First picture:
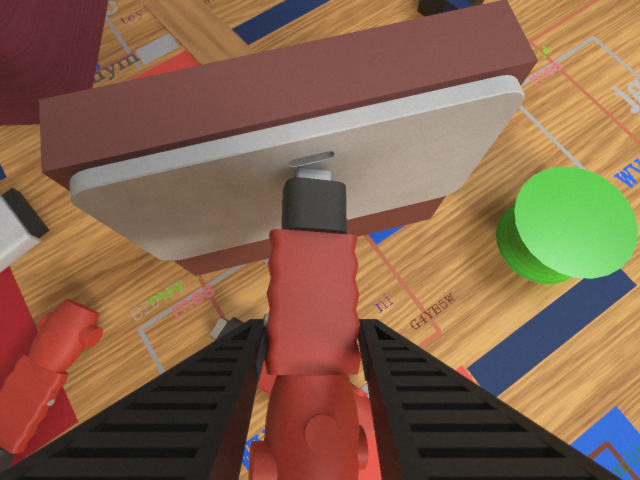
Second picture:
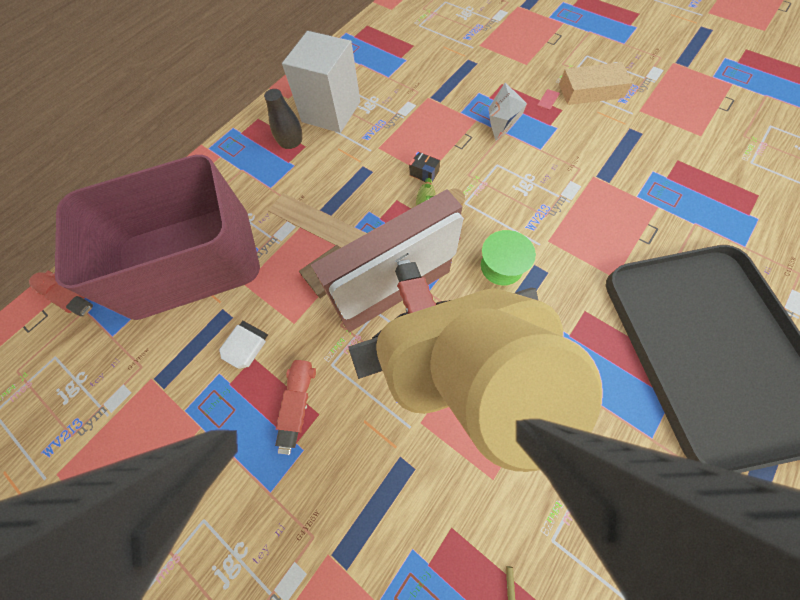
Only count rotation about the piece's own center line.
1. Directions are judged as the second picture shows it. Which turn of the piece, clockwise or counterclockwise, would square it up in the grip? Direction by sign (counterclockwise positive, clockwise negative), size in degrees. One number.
14
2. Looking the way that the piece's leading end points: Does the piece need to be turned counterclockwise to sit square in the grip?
Yes
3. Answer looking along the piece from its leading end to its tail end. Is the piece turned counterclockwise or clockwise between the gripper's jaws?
Counterclockwise
